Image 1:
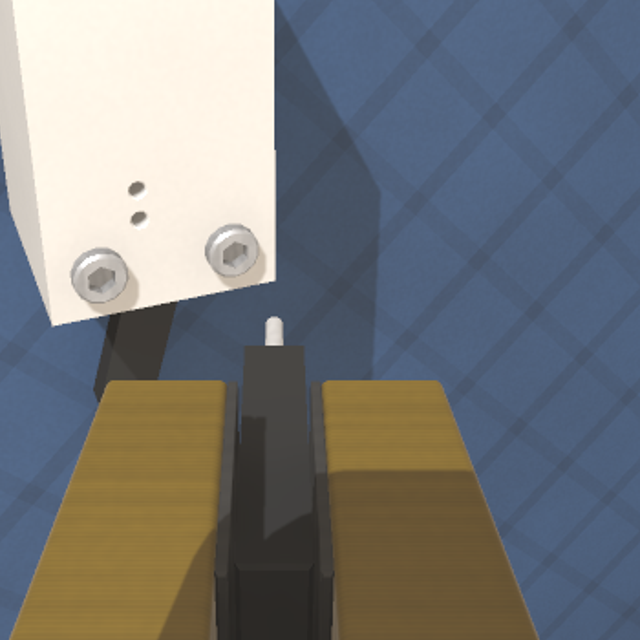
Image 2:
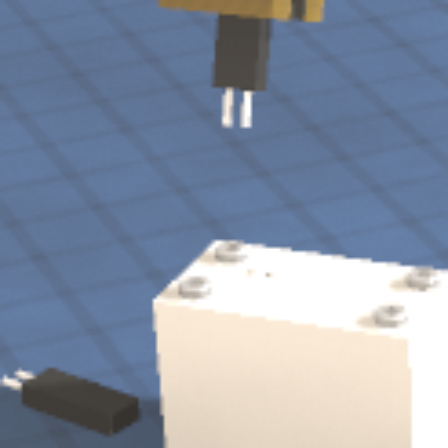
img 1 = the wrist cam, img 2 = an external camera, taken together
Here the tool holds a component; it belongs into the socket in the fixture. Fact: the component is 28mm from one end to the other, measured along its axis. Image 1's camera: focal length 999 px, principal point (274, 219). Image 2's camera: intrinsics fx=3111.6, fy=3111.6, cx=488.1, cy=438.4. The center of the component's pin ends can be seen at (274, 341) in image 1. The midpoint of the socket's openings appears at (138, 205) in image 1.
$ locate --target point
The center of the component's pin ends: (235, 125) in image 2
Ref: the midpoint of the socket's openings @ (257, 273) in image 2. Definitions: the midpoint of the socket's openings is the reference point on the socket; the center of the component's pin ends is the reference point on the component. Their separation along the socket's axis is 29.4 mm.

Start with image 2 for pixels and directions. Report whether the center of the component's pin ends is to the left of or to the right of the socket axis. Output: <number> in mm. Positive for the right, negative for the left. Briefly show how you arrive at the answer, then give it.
Tip at (235, 125), socket at (257, 273)
Gap along the axis ≈ 29.4 mm
Pushed straight in, it lands at (247, 282)
Its miss has a component of 10.6 px to the left
Scale that way ≈ 5.74 px/mm
Offset = 10.6 / 5.74 = 1.8 mm
Answer: -1.8
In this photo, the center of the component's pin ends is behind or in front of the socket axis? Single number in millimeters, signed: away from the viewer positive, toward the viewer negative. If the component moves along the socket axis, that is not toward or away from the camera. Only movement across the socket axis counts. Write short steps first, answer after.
Image 2: tip at (235, 125), socket at (257, 273)
Image 1: tip at (274, 341), socket at (138, 205)
Let g be the gap along the axis, d the offset away from image 2's camera, and s the offset to the right in image 2
s ≈ -1.8 mm
In image 2 it looks 25.2 mm out along the axis: 0.9 g + 0.43 d = 25.2
In image 1 it looks 3.4 mm across the axis (right is positive): -1.0 d - 0.01 s = 3.4
Solving: g = 29.6 mm, d = -3.4 mm
Answer: -3.4
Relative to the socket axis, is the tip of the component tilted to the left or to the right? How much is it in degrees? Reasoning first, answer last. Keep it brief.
Tip at (235, 125)
10 mm back along its center line: (240, 66)
If it were straight, that would be at (231, 70)
The difference has a component of 9.2 px to the right
At about 5.95 px/mm, that's 9.2 / 5.95 = 1.5 mm
Its rear end leans asin(1.5 / 10) = 9° that way, so its tip points to the left
Answer: left, 9 degrees
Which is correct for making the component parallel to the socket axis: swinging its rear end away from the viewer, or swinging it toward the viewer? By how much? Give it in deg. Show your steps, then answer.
If it were straight, the component would be seen about 67° from end-on
It's seen about 87° from end-on
Its rear end leans 87 - 67 = 20° away from the viewer, so its tip points toward the viewer
Answer: toward, 20 degrees
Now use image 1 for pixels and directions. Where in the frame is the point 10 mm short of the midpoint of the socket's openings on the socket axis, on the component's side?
(164, 246)
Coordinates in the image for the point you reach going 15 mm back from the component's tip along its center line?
(274, 462)
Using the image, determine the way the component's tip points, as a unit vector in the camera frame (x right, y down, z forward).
[0.00, -0.45, 0.89]
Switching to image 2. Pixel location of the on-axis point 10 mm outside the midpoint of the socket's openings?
(253, 221)
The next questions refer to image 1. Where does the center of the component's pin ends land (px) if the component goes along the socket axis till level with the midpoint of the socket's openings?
(173, 201)
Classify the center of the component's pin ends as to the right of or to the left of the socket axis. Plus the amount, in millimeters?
right, 3.9 mm
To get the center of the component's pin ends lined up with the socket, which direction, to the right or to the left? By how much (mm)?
left, 3.9 mm
